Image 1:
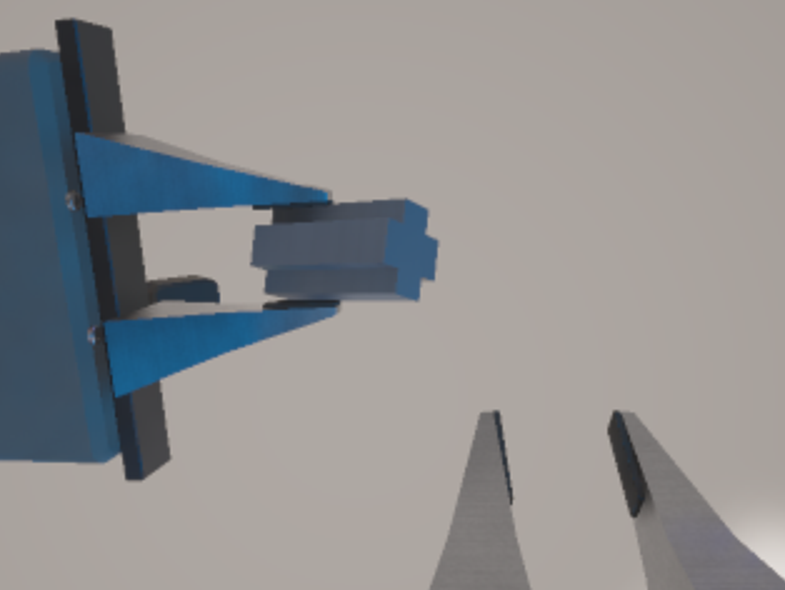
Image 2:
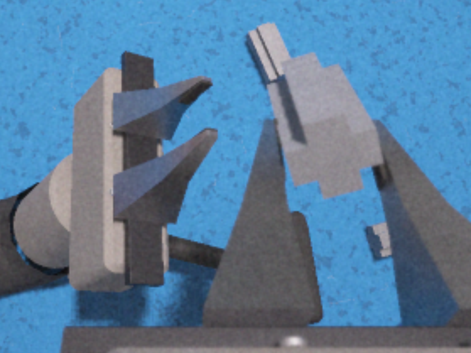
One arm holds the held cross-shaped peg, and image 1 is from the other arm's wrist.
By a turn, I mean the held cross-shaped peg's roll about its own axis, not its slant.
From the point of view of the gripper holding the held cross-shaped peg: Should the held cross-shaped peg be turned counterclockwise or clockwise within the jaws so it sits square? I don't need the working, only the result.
clockwise
